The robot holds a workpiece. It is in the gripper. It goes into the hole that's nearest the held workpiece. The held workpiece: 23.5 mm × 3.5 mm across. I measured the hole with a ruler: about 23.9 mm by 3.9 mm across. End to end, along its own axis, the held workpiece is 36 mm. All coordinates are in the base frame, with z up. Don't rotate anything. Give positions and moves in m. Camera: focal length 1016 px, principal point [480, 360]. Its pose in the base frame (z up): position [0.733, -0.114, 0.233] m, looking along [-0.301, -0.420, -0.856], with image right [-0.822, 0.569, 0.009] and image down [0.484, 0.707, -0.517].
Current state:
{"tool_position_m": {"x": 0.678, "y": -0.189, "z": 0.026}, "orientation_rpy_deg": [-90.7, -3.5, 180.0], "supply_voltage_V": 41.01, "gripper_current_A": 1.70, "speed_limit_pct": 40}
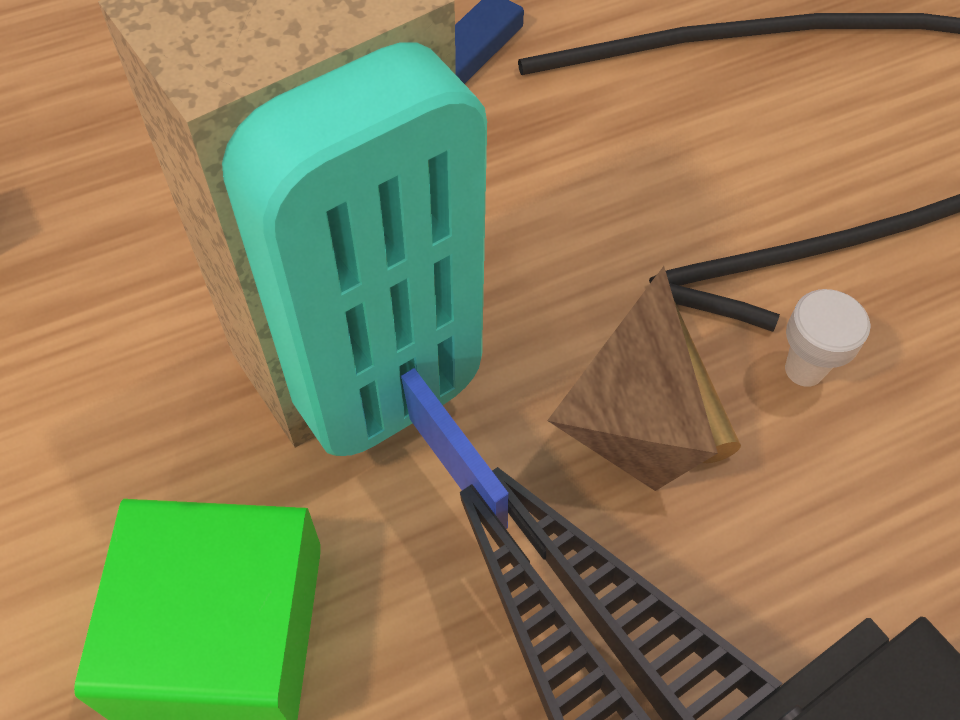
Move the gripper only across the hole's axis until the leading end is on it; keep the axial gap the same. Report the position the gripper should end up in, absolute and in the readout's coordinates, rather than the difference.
{"x": 0.678, "y": -0.189, "z": 0.028}
